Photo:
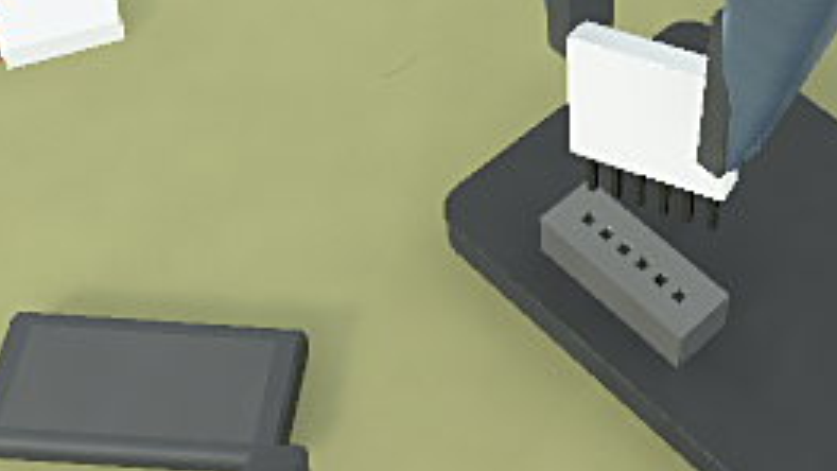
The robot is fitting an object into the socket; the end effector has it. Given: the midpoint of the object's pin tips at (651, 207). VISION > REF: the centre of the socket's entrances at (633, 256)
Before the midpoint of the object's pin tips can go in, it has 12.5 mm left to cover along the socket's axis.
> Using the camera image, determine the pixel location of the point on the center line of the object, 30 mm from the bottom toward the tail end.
(654, 88)
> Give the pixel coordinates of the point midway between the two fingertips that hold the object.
(653, 93)
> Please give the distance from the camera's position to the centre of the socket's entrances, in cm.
27.6 cm
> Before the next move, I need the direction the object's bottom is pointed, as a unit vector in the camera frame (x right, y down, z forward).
[-0.01, 0.71, 0.70]
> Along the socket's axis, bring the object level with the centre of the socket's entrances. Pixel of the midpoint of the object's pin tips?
(649, 243)
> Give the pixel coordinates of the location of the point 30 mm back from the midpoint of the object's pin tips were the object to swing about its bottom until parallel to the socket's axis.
(658, 111)
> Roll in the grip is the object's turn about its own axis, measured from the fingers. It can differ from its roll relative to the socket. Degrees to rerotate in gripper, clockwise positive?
+19°
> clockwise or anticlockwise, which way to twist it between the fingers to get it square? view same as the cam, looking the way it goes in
clockwise
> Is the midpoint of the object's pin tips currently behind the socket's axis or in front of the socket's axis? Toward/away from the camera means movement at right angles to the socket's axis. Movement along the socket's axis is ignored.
Behind
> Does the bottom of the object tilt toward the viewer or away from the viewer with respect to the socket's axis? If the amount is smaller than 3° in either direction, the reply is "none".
Toward
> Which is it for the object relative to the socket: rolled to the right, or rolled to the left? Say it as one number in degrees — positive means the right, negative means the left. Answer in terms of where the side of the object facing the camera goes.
19
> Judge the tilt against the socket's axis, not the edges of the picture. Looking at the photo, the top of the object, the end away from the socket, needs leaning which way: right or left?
right
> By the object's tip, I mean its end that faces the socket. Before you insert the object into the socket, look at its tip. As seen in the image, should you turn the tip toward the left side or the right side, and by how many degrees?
The left side, 2 degrees
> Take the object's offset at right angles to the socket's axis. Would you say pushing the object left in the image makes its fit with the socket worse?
No
